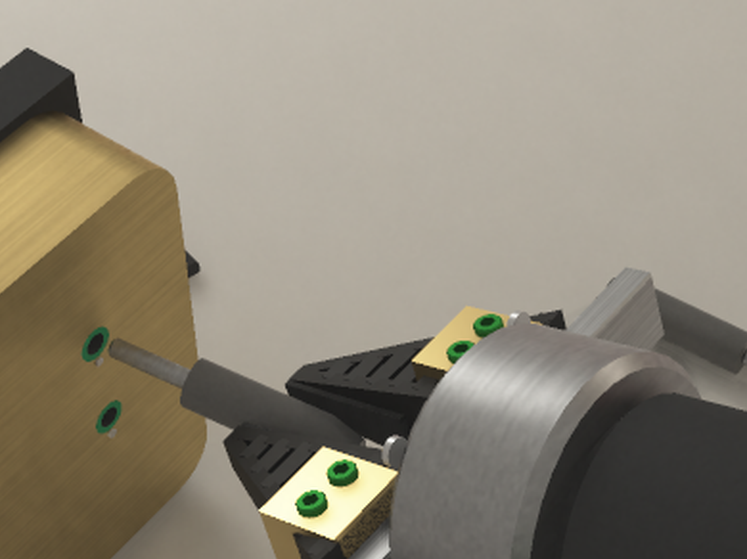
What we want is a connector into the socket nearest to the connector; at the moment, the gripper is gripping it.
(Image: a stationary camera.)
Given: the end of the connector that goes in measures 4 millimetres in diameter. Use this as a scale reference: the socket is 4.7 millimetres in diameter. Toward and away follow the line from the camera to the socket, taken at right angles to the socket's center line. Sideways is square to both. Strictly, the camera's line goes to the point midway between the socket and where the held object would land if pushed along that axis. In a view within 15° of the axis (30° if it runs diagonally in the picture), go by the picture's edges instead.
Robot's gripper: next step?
Swing the connector's rear end 7.7° down in the image and 7.8° closer to the camera, pivoting on its leading end. Move the connector 1.3 mm down in the image and 1.1 mm closer to the camera. Then guide it straight in.
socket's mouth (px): [95, 344]
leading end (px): [112, 346]
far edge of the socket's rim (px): [100, 347]
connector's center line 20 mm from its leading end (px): [202, 387]
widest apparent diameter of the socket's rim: 24 px
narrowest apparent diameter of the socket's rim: 12 px
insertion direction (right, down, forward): [-0.74, -0.41, 0.53]
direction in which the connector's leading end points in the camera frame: [-0.85, -0.34, 0.40]
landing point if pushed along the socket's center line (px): [101, 339]
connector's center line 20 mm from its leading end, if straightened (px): [191, 396]
